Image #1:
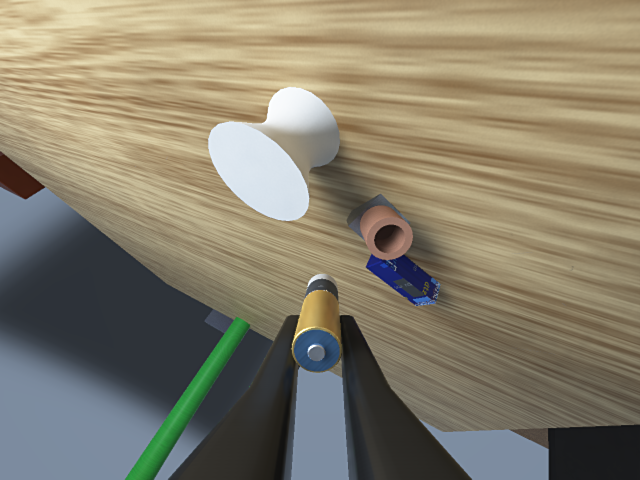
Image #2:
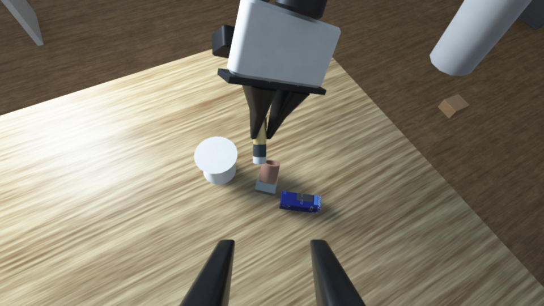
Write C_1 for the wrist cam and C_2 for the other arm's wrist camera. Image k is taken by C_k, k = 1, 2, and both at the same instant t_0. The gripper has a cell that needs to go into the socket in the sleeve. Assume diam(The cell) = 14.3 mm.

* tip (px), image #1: [322, 287]
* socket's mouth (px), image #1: [389, 239]
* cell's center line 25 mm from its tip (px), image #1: [320, 311]
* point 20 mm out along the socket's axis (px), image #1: [402, 257]
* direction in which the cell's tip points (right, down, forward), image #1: [0.04, -0.17, 0.99]
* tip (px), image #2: [259, 163]
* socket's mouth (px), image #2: [271, 162]
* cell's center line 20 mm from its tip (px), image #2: [259, 144]
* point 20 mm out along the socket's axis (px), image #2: [274, 147]
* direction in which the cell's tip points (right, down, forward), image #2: [-0.02, 0.98, 0.18]
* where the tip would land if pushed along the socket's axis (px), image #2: [257, 171]
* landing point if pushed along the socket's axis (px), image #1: [322, 276]
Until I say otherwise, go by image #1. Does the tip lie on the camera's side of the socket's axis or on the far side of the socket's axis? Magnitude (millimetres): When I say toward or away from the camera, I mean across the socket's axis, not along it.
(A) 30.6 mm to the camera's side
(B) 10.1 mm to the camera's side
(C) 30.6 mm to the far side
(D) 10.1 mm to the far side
D
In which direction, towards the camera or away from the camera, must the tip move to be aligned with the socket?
towards
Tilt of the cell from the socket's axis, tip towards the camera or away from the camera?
away
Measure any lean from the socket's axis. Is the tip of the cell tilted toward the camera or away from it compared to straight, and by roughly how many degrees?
Away from the camera, 12.5°
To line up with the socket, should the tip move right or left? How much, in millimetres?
37.3 mm right
